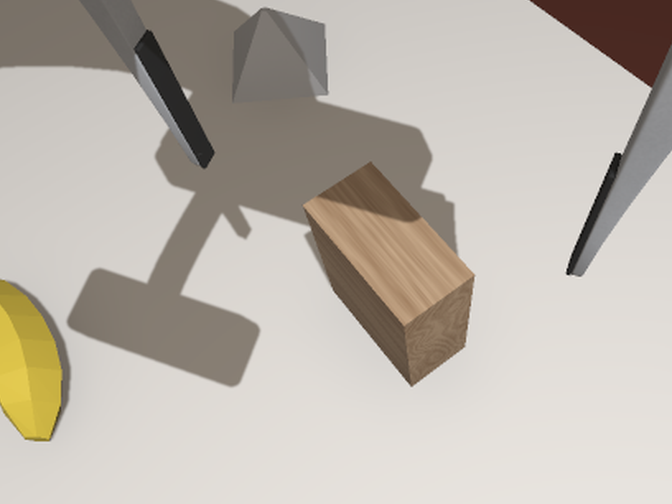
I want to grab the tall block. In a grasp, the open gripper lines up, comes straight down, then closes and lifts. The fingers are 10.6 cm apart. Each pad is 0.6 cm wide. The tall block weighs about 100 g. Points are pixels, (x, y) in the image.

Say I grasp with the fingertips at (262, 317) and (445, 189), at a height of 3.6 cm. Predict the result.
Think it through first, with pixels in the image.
Way in: clear.
The fingers overlap it by 4.1 cm from their tips.
Width at the pads: 3.2 cm
Once gripped, the pads press on it head-on.
Weight: about 100 g
Center of mass: (392, 284), 2.5 cm horizontally from the middle of where it's gripped
The pads can hold that.
Answer: It's held firmly, and lifts cleanly.
